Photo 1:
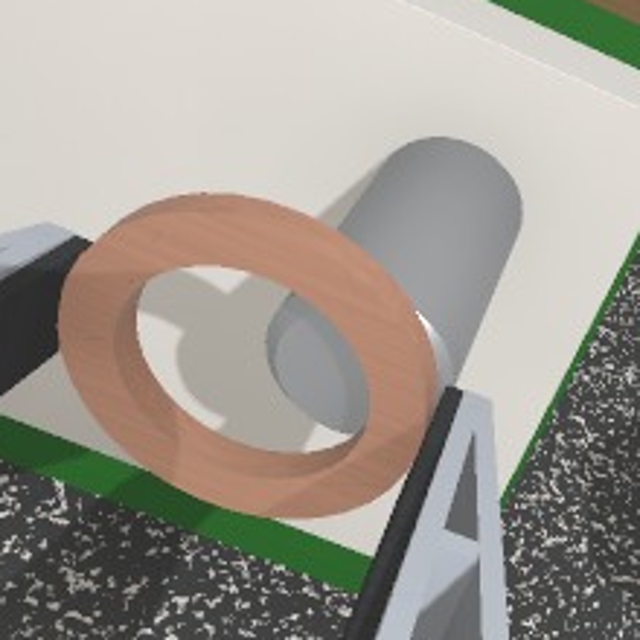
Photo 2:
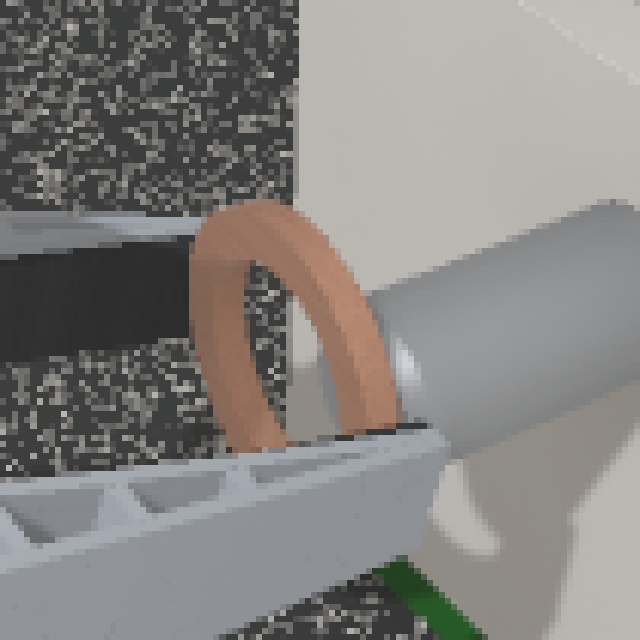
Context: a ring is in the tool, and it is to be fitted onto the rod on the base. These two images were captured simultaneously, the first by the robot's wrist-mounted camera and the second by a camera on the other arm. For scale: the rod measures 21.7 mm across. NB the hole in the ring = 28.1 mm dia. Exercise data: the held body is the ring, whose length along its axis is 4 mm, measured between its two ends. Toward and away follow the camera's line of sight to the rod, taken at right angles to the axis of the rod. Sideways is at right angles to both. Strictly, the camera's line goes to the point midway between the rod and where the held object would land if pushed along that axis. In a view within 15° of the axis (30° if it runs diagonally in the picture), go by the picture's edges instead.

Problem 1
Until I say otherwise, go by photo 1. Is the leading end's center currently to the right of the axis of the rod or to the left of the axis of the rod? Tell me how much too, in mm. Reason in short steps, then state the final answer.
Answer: Leading end at [259, 354], rod at [352, 376]
Gap along the axis ≈ 0.6 mm
Pushed straight on, it lands at [262, 350]
Its miss has a component of 90.3 px left
Scale that way ≈ 9.23 px/mm
Offset = 90.3 / 9.23 = 9.8 mm
So: 9.8 mm left
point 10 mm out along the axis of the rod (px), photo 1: [318, 438]
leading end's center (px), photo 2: [306, 362]
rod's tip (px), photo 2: [361, 397]
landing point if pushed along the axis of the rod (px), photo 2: [311, 360]
